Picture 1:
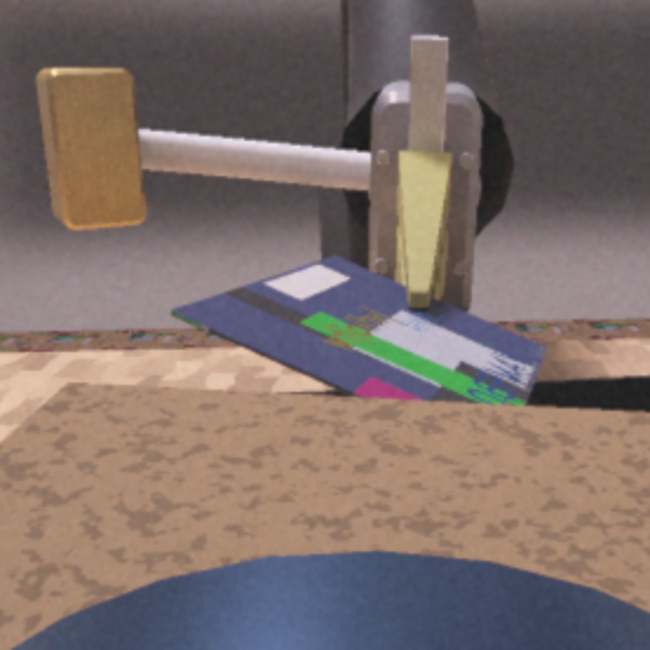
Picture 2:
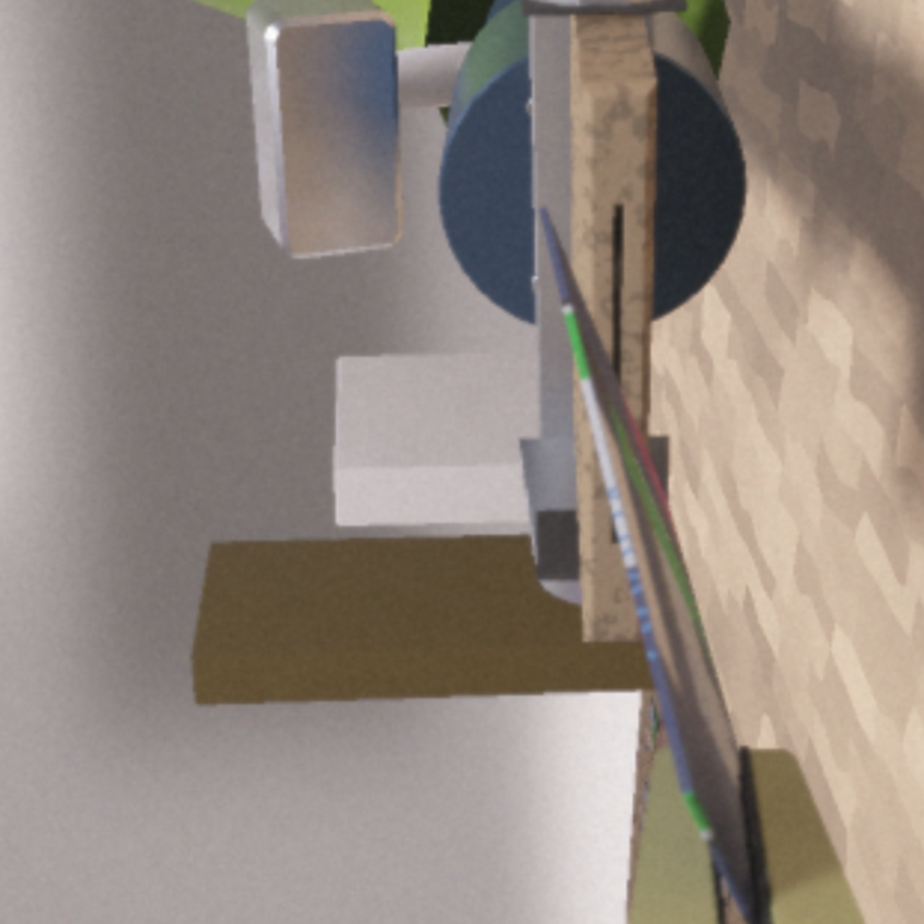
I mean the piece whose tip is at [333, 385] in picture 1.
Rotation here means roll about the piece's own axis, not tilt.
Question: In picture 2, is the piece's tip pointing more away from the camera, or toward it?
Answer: Away
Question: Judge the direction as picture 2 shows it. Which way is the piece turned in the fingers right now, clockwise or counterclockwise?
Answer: Counterclockwise
